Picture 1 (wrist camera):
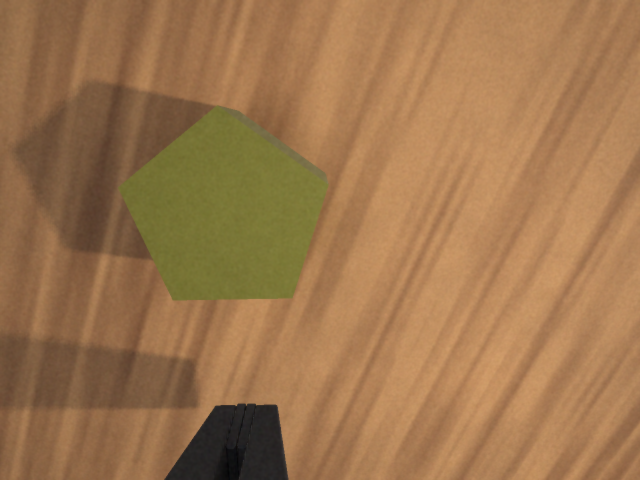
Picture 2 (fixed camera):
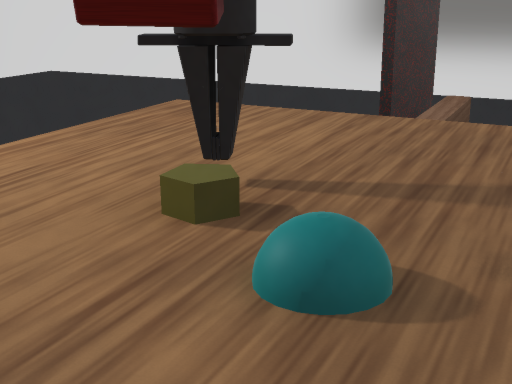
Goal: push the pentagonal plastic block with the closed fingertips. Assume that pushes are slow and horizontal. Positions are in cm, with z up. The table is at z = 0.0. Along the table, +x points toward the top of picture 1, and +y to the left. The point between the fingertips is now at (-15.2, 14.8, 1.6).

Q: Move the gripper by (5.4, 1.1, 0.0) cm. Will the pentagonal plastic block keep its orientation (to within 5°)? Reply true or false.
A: false

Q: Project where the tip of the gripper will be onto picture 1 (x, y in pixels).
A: (187, 230)

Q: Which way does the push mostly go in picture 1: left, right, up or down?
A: up
